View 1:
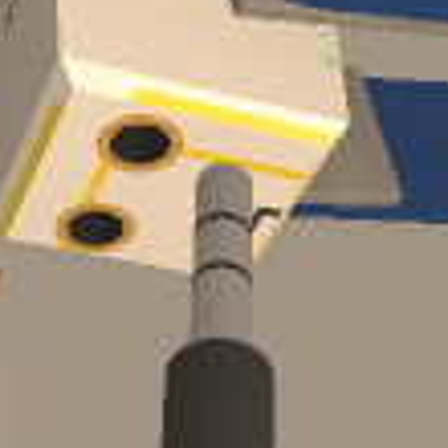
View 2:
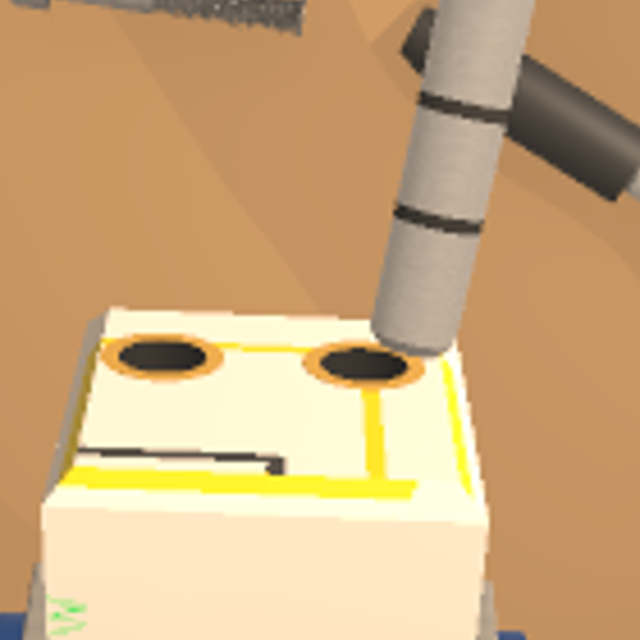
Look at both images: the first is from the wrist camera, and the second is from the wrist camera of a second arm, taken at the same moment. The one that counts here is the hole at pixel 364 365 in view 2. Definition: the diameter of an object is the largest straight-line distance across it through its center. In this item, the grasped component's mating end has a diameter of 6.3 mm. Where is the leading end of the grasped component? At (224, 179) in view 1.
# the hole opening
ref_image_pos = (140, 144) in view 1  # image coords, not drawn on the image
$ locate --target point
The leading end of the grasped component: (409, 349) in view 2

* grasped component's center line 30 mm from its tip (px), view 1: (219, 377)
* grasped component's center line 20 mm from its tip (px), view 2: (473, 60)
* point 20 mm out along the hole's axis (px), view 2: (381, 100)
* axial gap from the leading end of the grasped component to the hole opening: 4.9 mm
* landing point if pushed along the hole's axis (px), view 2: (404, 412)
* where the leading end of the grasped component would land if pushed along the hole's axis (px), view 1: (221, 144)

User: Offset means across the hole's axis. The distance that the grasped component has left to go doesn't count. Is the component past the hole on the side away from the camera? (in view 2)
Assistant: No

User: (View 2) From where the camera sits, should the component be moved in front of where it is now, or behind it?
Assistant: behind

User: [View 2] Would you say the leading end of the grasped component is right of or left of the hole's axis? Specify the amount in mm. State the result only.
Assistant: right, 3.3 mm

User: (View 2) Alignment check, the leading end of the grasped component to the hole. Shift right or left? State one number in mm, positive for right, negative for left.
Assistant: -3.3

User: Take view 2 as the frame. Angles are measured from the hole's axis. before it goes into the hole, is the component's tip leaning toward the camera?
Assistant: yes

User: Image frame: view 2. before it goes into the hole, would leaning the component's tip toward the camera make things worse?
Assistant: yes

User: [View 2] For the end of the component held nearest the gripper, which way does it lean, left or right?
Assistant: right

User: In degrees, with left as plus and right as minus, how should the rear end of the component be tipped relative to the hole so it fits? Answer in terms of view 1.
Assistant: -5°

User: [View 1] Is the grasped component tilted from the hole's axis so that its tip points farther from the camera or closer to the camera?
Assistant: farther

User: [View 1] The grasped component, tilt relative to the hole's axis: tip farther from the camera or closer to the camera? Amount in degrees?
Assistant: farther, 12°
